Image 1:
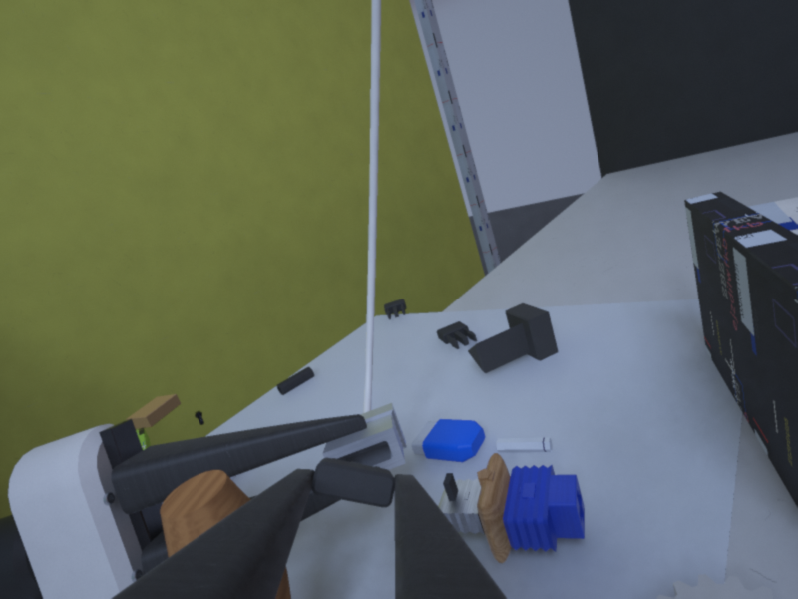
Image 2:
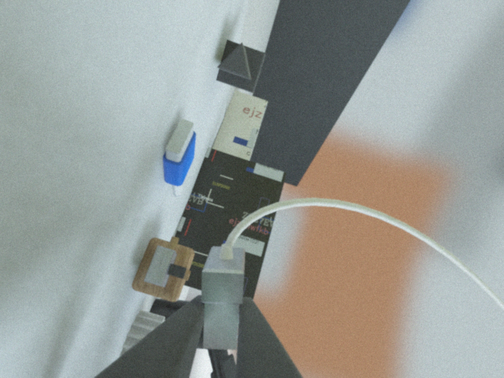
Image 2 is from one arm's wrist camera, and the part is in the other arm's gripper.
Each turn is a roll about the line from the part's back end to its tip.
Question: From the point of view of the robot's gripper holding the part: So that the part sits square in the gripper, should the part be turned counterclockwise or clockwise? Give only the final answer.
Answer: Counterclockwise
